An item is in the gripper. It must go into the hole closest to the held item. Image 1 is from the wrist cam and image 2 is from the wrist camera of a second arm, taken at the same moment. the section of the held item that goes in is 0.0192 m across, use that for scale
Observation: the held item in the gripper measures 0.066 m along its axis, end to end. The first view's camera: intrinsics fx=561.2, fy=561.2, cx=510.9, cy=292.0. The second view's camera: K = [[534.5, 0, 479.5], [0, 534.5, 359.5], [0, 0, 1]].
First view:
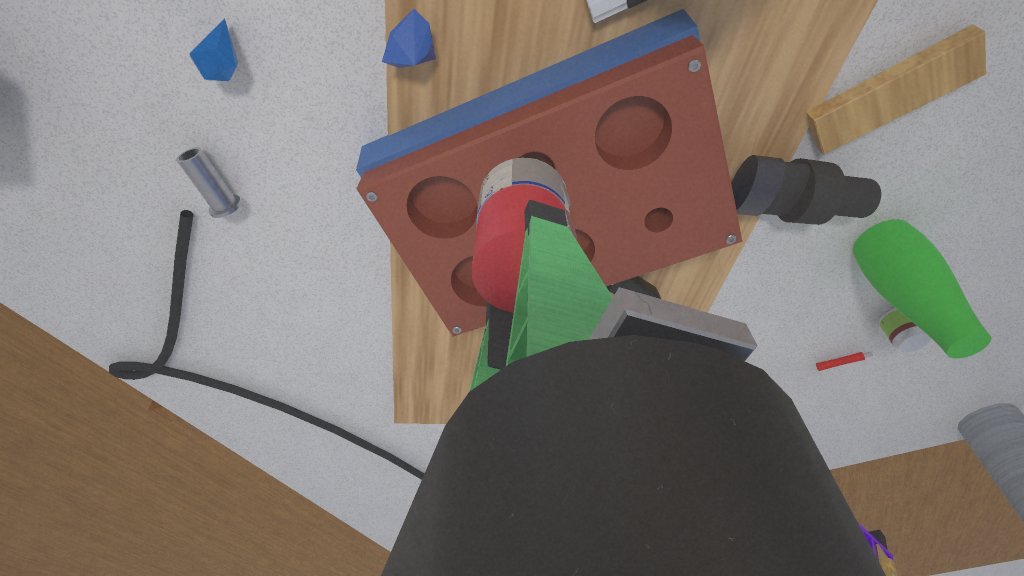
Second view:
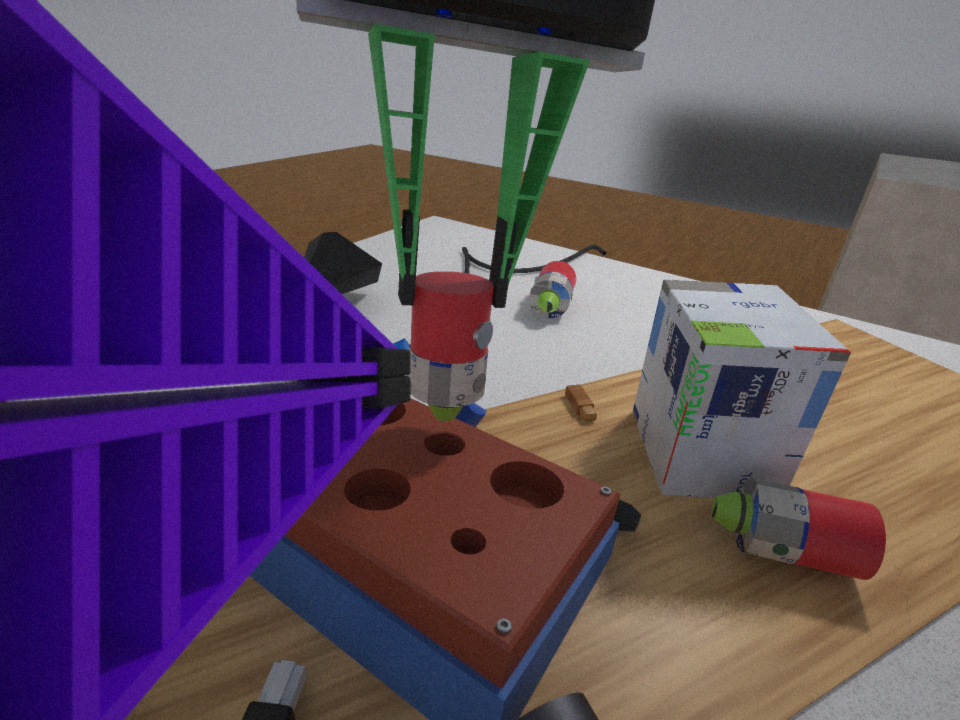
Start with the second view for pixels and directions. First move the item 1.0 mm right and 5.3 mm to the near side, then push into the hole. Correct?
Not yet. Tilt the item's rear end 2 degrees right, pivoting on its tip. Then make that move, and guide it straight in.
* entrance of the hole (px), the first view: (533, 173)
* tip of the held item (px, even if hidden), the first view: (523, 181)
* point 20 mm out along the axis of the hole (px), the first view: (535, 194)
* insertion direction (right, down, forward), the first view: [-0.01, -0.61, 0.79]
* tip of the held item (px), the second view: (444, 415)
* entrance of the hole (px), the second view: (444, 443)
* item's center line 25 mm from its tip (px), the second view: (447, 368)
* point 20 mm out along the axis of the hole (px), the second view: (448, 407)
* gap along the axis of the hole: 12.2 mm
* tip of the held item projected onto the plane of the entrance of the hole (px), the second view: (442, 436)
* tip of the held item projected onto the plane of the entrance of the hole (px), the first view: (522, 168)
